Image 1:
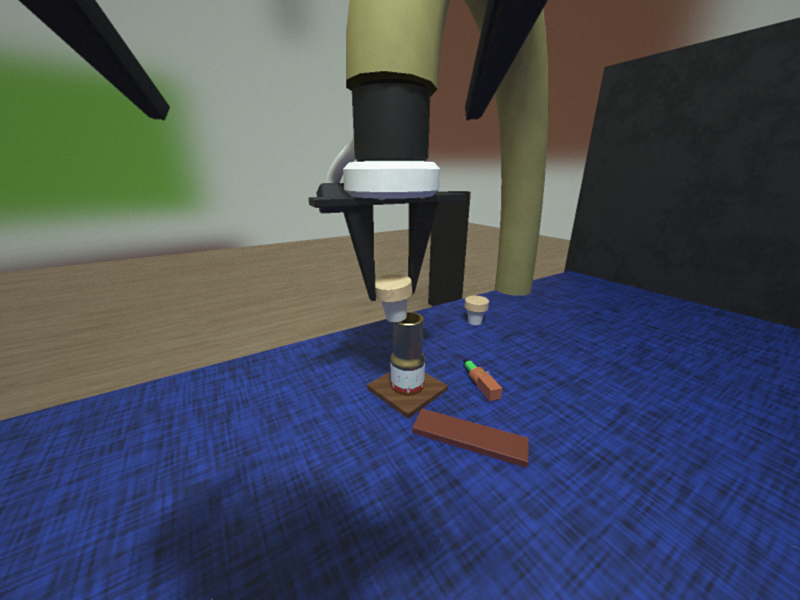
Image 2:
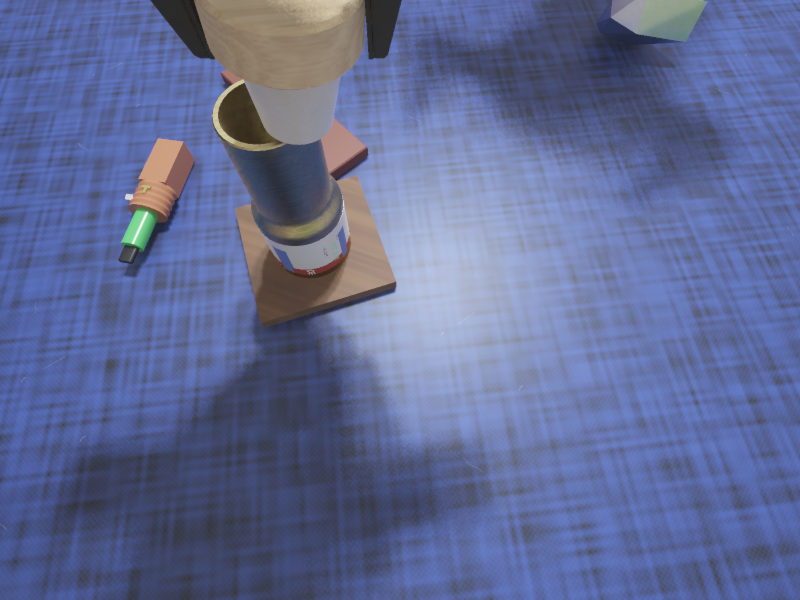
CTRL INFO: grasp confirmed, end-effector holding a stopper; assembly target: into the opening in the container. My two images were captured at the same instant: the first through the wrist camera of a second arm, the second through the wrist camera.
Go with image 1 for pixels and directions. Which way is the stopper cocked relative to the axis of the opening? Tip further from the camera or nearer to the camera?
further

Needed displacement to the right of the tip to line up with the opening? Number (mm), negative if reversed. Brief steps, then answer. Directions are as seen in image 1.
Tip at (396, 317), opening at (408, 317)
Gap along the axis ≈ 1.3 mm
Pushed straight in, it lands at (396, 318)
Its miss has a component of 12.0 px to the left
Scale that way ≈ 1.08 px/mm
Offset = 12.0 / 1.08 = 11.1 mm
Final answer: +11.1

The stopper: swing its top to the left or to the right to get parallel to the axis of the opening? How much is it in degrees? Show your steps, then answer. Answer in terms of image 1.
Tip at (396, 317)
30 mm back along its center line: (392, 287)
If it were straight, that would be at (396, 286)
The difference has a component of 3.4 px to the left
At about 1.12 px/mm, that's 3.4 / 1.12 = 3.0 mm
Its top leans asin(3.0 / 30) = 6° that way, so its tip points to the right
Final answer: right, 6°

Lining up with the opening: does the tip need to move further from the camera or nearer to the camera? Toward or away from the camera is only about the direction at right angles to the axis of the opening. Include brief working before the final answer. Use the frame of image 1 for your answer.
Image 1: tip at (396, 317), opening at (408, 317)
Image 2: tip at (297, 117), opening at (262, 109)
Let g be the gap along the axis, d the offset away from image 1's camera, and s the offset to the right in image 1
s ≈ -11.1 mm
In image 1 it looks 0.6 mm out along the axis: 0.9 g + 0.43 d + 0.01 s = 0.6
In image 2 it looks -4.1 mm out along the axis: 0.75 g - 0.44 d + 0.5 s = -4.1
Solving: g = 1.3 mm, d = -1.1 mm
Final answer: further
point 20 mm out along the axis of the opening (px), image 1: (408, 297)
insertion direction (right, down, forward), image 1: [0.00, 0.93, 0.36]
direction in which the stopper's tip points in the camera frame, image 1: [0.11, 0.91, 0.41]
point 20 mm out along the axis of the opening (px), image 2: (237, 42)
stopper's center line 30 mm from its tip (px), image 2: (283, 4)
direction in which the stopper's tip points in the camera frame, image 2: [-0.12, 0.39, 0.91]
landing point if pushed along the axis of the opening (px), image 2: (298, 120)

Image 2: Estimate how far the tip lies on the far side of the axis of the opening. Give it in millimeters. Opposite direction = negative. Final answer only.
-7.3

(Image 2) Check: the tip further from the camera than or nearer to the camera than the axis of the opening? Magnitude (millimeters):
nearer, 7.3 mm
